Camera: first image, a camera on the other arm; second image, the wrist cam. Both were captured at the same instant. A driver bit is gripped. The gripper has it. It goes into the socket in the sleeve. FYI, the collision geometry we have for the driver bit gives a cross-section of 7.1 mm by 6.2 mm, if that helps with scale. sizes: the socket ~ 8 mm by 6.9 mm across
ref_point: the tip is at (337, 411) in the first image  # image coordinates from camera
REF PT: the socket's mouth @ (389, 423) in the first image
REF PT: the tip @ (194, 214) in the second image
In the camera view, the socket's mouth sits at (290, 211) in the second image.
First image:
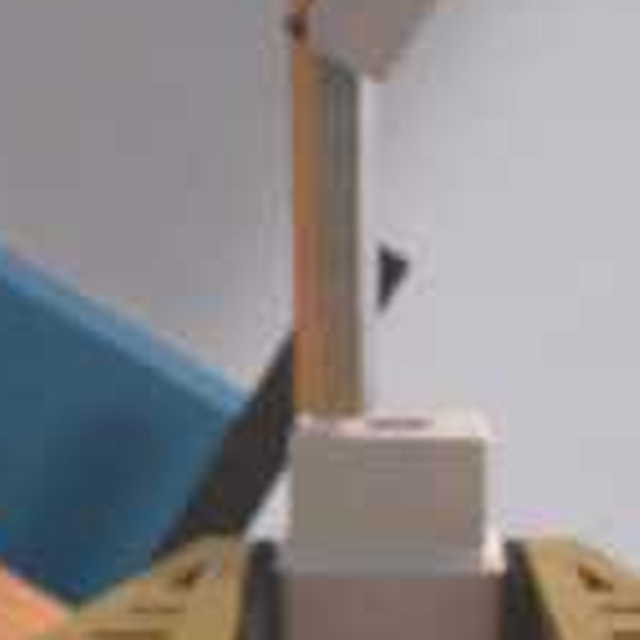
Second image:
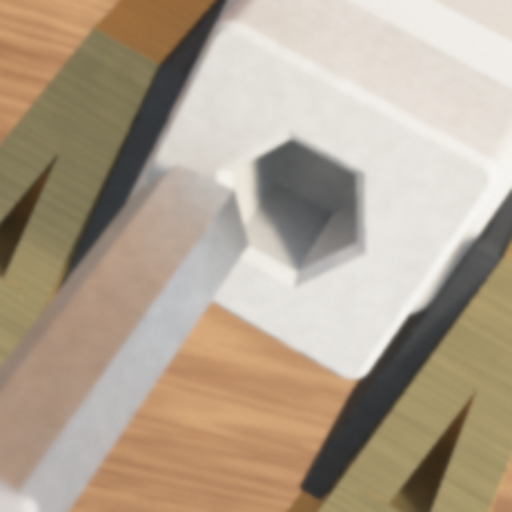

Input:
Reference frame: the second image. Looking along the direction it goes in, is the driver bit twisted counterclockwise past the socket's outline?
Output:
Yes.
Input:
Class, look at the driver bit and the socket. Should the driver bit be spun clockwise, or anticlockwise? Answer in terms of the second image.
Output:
clockwise
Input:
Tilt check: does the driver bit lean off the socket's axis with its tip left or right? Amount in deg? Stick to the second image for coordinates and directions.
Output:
right, 3.3 deg
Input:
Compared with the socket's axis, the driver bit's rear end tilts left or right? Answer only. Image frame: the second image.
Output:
left
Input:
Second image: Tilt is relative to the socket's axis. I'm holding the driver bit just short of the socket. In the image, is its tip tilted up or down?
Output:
Up
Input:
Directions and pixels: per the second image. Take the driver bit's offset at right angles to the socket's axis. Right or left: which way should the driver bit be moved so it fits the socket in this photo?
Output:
right
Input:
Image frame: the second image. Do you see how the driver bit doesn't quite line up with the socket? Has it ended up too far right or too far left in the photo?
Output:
It's ended up too far left.
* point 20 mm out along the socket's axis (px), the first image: (389, 197)
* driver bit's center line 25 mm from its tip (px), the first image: (333, 126)
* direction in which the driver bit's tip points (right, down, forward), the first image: [0.01, 0.92, 0.40]
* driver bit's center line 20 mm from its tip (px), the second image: (32, 436)
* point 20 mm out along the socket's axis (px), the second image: (168, 389)
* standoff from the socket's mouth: 1 mm
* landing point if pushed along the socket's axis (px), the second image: (202, 204)
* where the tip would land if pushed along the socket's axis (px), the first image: (337, 427)
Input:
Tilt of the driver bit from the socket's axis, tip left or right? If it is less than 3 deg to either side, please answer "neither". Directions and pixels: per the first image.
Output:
neither
